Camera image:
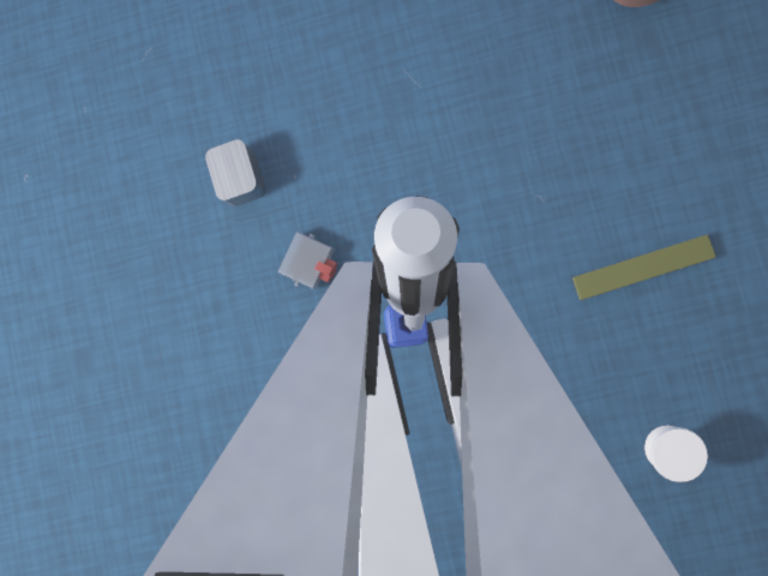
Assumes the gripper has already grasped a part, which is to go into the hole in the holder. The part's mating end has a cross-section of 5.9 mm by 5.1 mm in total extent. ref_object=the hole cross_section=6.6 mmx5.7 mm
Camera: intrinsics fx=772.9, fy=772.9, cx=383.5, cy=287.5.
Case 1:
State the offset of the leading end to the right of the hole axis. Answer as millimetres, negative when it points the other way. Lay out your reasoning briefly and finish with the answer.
Leading end at (414, 322), hole at (409, 322)
Gap along the axis ≈ 5.8 mm
Pushed straight in, it lands at (413, 323)
Its miss has a component of 3.8 px to the right
Scale that way ≈ 3.19 px/mm
Offset = 3.8 / 3.19 = 1.2 mm
=> 1.2
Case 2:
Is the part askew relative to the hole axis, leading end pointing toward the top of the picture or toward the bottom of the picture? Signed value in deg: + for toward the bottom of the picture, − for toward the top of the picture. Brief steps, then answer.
Leading end at (414, 322)
50 mm back along its center line: (414, 293)
If it were straight, that would be at (431, 310)
The difference has a component of 17.4 px toward the top of the picture
At about 4.13 px/mm, that's 17.4 / 4.13 = 4.2 mm
Its back end leans asin(4.2 / 50) = 5° that way, so its leading end points toward the bottom of the picture
=> 5
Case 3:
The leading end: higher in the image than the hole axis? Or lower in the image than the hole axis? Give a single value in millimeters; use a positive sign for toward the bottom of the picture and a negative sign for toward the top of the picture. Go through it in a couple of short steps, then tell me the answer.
Leading end at (414, 322), hole at (409, 322)
Gap along the axis ≈ 5.8 mm
Pushed straight in, it lands at (413, 323)
Its miss has a component of 0.7 px toward the bottom of the picture
Scale that way ≈ 3.19 px/mm
Offset = 0.7 / 3.19 = 0.2 mm
=> 0.2
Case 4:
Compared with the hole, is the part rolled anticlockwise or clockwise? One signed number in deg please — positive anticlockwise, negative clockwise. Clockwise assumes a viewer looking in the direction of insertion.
-23
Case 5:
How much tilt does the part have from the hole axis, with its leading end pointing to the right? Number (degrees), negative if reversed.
5
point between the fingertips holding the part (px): (414, 271)
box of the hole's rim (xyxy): [399, 312, 418, 332]
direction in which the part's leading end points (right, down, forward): [0.04, 0.18, 0.98]
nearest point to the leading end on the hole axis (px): (410, 321)
